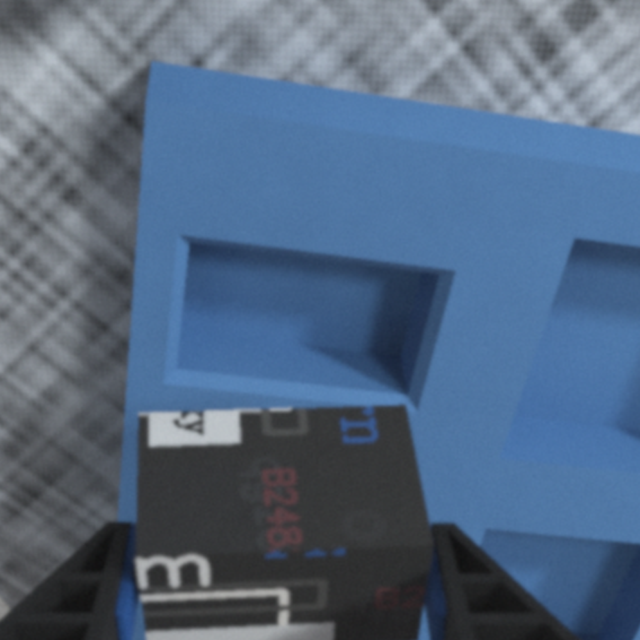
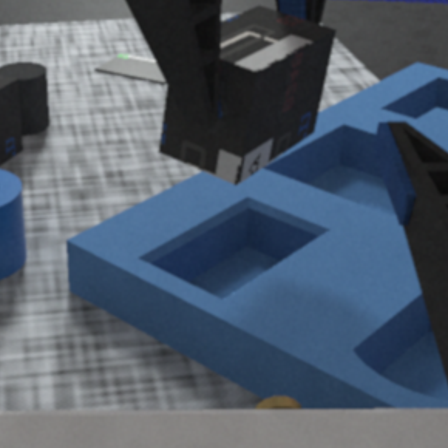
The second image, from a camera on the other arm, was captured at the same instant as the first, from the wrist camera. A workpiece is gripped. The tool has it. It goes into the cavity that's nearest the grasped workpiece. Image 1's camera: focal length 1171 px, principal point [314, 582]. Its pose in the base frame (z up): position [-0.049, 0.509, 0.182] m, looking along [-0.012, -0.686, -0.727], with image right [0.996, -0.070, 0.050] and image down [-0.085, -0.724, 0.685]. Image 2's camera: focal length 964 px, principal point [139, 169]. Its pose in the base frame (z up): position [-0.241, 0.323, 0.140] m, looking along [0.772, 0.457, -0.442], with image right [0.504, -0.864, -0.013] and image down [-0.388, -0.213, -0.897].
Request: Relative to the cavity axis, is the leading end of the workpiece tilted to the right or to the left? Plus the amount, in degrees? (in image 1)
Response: left, 2°

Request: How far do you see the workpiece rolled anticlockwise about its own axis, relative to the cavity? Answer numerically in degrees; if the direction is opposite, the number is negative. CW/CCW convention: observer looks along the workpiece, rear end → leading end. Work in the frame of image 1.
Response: 8

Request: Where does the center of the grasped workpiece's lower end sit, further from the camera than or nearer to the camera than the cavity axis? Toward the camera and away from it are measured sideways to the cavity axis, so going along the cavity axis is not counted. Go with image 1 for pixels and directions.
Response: further

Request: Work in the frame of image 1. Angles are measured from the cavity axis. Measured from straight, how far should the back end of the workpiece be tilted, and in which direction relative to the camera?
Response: 7°, toward the camera

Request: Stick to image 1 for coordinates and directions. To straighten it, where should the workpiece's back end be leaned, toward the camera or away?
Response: It should be leaned toward the camera.
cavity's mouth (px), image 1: [305, 328]
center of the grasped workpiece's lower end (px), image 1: [273, 461]
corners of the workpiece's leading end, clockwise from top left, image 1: [138, 413], [406, 404], [393, 505], [149, 515]
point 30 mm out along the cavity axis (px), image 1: [314, 438]
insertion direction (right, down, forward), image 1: [-0.05, -0.68, 0.73]
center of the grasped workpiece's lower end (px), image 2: [239, 142]
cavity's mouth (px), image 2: [236, 243]
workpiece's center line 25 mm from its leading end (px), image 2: [257, 40]
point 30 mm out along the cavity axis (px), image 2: [240, 134]
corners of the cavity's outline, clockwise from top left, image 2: [148, 257], [248, 201], [320, 230], [221, 293]
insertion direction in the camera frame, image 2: [0.01, 0.90, 0.44]
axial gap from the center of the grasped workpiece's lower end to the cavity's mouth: 31 mm
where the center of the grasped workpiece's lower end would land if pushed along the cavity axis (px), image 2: [235, 257]
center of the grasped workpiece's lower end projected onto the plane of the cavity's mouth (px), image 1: [268, 346]
